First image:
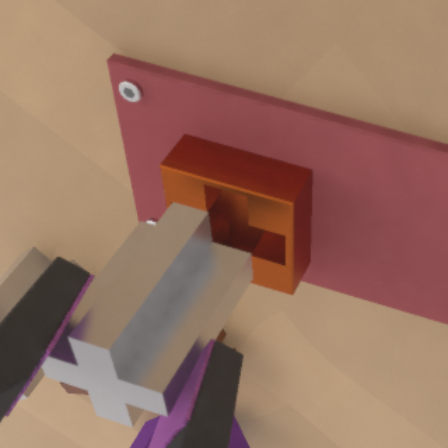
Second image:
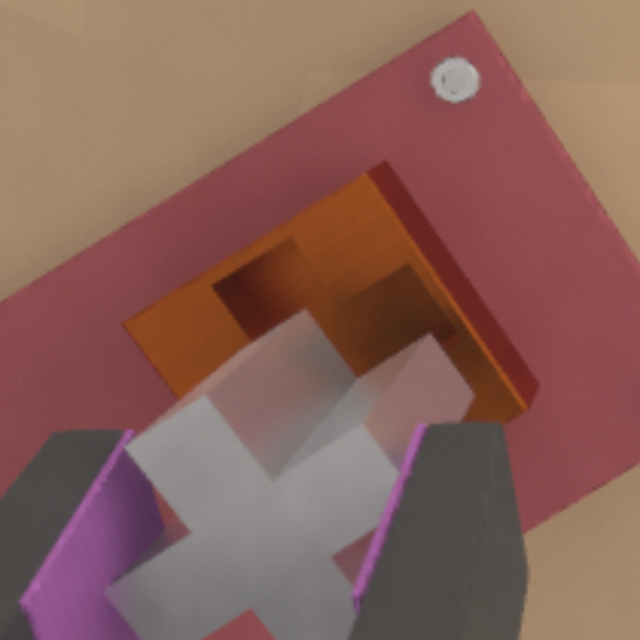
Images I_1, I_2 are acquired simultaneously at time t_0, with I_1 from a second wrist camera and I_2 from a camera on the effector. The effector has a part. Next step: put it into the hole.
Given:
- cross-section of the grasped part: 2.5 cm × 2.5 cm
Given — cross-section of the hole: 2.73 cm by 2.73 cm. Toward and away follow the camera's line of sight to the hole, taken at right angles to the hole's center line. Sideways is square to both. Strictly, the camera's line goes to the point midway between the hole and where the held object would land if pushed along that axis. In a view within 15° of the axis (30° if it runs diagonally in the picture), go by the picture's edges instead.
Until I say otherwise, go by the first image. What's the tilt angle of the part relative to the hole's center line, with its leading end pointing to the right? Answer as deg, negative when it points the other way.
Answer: 1
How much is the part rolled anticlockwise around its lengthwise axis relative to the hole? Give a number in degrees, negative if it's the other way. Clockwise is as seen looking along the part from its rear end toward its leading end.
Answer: 1
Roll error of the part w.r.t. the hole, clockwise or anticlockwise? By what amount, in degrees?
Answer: anticlockwise, 1°
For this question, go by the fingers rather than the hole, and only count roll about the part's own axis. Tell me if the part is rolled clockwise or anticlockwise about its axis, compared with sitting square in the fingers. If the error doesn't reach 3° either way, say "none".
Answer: anticlockwise
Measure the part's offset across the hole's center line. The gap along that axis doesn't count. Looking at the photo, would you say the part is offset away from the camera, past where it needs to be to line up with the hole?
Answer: No
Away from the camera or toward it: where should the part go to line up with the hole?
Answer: Away from it
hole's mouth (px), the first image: [229, 234]
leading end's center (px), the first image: [197, 249]
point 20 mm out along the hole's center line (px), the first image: [187, 298]
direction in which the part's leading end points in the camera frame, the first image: [0.29, -0.68, 0.67]
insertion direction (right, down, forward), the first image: [0.28, -0.69, 0.67]
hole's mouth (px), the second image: [327, 368]
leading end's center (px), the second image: [348, 430]
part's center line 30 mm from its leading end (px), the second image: [279, 521]
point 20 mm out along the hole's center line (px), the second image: [281, 416]
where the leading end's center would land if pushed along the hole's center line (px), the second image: [370, 403]
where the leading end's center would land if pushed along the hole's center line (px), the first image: [220, 215]
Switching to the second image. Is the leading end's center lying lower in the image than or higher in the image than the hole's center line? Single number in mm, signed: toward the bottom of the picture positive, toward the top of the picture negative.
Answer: 4.0
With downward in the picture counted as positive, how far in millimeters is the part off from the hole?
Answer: +4.0 mm
